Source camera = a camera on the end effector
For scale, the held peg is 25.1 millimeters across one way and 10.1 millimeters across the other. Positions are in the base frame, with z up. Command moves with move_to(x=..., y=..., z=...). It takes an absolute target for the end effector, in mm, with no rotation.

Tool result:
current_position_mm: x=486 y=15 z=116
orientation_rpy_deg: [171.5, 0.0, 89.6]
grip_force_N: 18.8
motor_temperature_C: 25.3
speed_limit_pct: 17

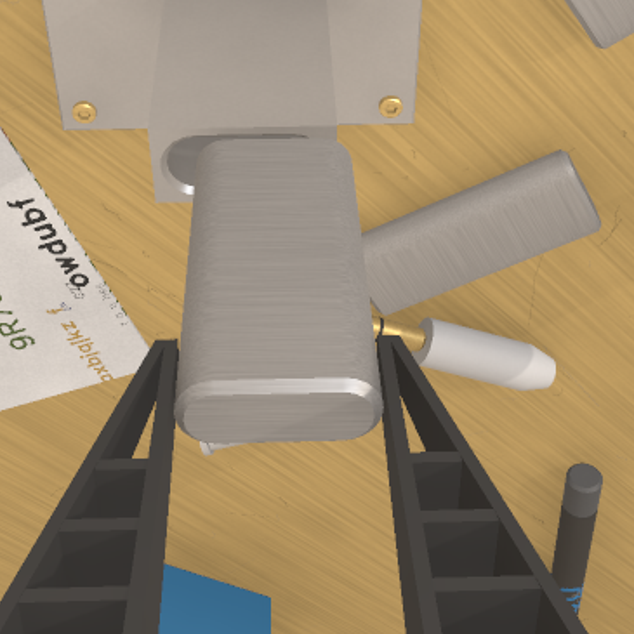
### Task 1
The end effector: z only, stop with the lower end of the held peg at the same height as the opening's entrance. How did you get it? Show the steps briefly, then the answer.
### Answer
Now at x=486 y=15 z=116
Move by x=0 y=0 z=-2
x: 486 + 0 = 486
y: 15 + 0 = 15
z: 116 - 2 = 114
Answer: move_to(x=486, y=15, z=114)
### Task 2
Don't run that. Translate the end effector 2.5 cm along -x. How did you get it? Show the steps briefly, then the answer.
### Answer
Now at x=486 y=15 z=116
Move by x=-25 y=0 z=0
x: 486 - 25 = 461
y: 15 + 0 = 15
z: 116 + 0 = 116
Answer: move_to(x=461, y=15, z=116)
